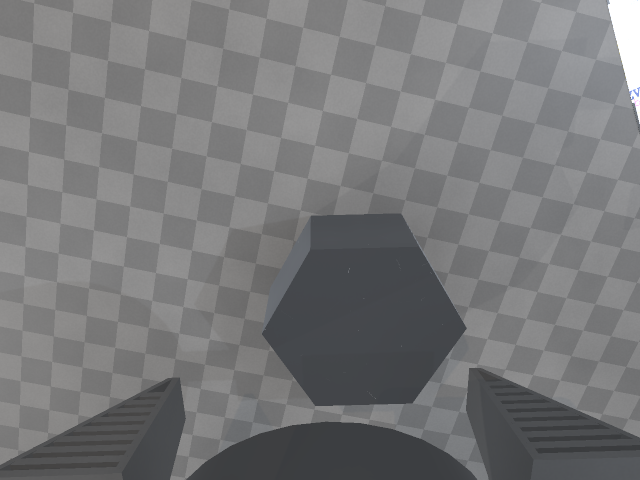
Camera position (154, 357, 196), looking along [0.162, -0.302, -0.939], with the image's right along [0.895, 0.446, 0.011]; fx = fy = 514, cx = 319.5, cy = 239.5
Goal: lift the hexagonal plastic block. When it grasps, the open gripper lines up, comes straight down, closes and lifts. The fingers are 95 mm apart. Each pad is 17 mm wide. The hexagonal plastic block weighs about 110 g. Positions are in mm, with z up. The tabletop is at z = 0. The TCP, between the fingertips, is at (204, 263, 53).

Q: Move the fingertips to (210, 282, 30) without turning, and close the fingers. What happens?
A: It's held firmly, and lifts cleanly.

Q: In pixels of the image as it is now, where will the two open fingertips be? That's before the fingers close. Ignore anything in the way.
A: (232, 325) and (492, 316)

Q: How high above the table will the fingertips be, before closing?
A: 30 mm

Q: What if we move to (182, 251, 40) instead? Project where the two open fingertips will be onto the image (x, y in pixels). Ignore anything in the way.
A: (120, 377) and (386, 369)
